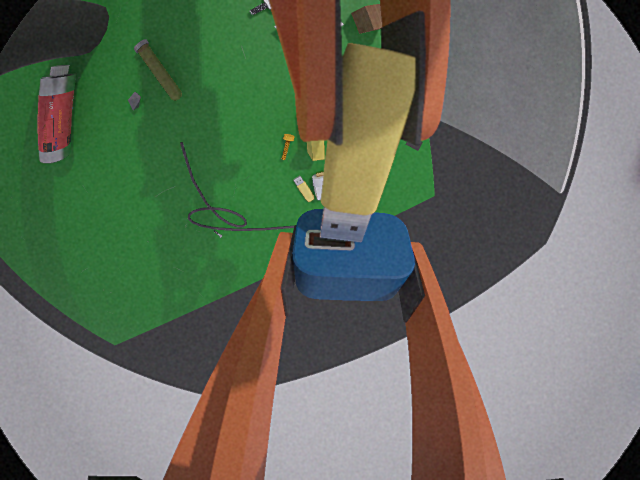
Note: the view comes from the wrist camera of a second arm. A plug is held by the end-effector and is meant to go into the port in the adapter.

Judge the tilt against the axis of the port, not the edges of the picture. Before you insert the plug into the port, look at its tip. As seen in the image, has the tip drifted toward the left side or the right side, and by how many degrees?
The left side, 2.8 degrees

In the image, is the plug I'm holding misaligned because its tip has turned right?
No

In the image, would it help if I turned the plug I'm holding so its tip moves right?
Yes

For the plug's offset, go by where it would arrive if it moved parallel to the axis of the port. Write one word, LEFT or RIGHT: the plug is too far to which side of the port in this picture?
RIGHT

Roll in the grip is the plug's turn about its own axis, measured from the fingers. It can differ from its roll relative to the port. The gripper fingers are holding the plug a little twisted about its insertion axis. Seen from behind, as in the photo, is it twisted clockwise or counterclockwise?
Clockwise

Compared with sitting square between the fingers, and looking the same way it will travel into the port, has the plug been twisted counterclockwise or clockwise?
clockwise

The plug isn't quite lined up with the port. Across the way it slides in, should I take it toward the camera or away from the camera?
toward

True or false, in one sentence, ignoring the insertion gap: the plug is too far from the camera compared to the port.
True, it is too far from the camera.

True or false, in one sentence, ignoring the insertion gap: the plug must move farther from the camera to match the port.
False, it must not move farther from the camera.
